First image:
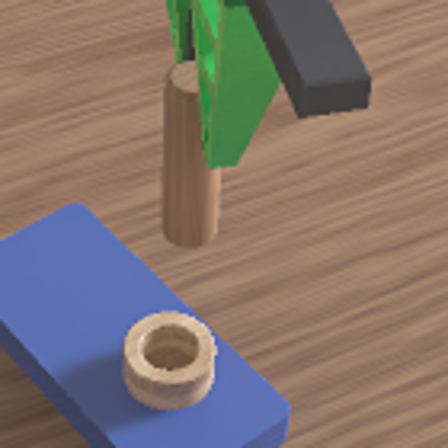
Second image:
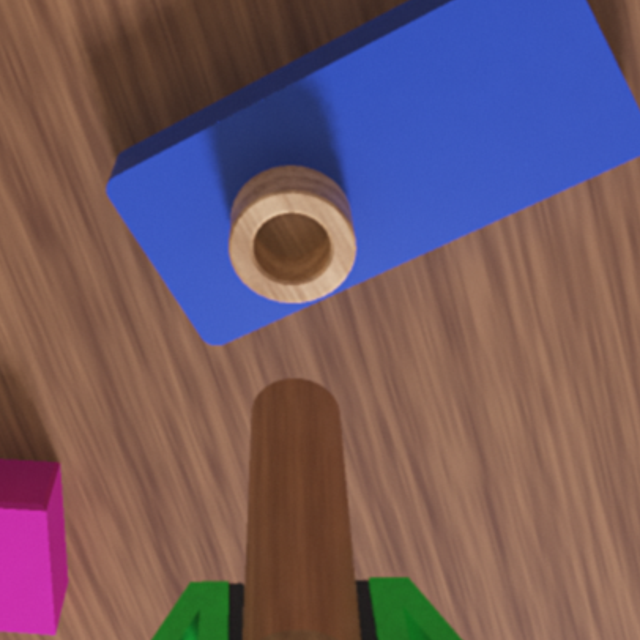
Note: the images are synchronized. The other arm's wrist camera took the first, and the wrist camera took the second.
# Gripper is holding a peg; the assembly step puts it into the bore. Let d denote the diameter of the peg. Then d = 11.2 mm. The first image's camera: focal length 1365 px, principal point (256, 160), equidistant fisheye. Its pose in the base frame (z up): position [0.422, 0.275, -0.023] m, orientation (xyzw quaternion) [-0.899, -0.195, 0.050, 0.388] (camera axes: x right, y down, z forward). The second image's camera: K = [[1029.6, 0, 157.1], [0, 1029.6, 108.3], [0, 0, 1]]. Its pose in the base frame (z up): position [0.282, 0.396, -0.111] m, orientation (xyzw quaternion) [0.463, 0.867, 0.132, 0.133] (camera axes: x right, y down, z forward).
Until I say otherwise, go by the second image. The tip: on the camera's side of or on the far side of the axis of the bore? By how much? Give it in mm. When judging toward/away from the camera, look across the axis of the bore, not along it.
3.5 mm to the far side
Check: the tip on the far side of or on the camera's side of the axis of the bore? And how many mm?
3.5 mm to the far side
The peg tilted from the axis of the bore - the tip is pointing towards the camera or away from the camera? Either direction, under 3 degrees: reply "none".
none
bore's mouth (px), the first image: (169, 346)
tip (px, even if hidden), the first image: (189, 231)
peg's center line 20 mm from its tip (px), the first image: (192, 159)
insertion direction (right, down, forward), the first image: [-0.06, 0.72, 0.69]
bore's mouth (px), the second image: (291, 248)
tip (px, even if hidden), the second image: (295, 409)
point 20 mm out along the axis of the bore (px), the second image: (293, 316)
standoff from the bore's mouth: 36.5 mm
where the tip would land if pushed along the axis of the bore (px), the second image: (291, 268)
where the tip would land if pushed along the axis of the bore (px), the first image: (185, 344)
